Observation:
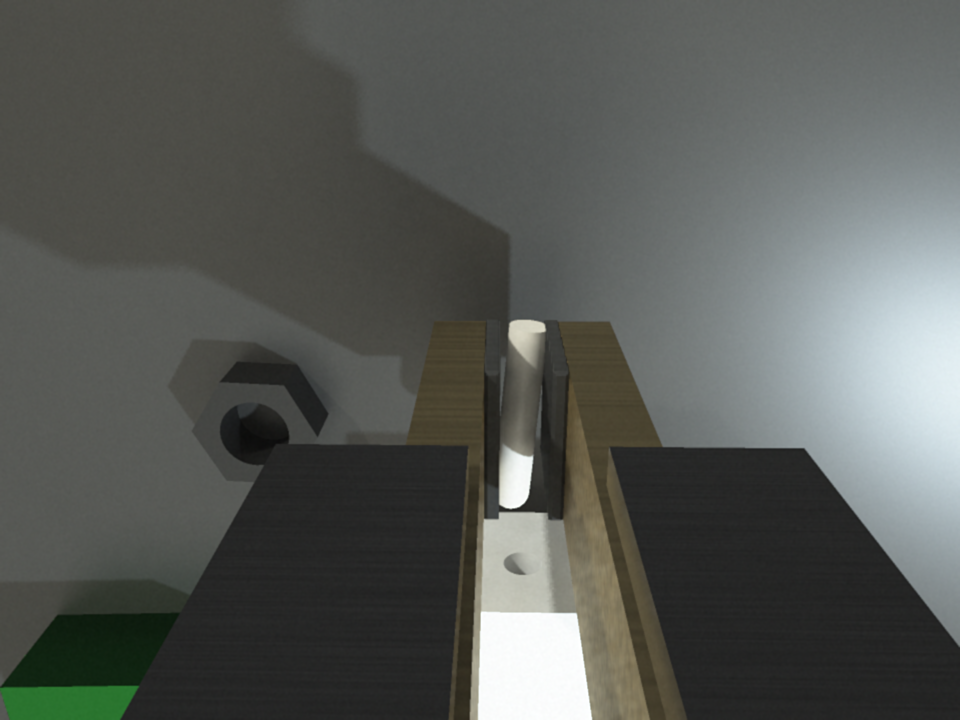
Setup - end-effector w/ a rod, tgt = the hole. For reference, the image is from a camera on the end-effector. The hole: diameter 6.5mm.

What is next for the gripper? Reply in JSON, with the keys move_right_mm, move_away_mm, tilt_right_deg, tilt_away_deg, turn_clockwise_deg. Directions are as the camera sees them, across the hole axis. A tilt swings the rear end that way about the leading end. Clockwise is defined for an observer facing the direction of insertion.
{"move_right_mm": 2.4, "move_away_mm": 1.3, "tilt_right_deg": -5, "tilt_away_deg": 0, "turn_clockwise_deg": 0}
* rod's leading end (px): (509, 505)
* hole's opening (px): (522, 563)
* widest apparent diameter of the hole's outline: 38 px
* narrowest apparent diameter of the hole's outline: 23 px
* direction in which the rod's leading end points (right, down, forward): [-0.08, 0.93, 0.36]
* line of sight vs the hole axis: 55°
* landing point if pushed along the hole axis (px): (508, 567)
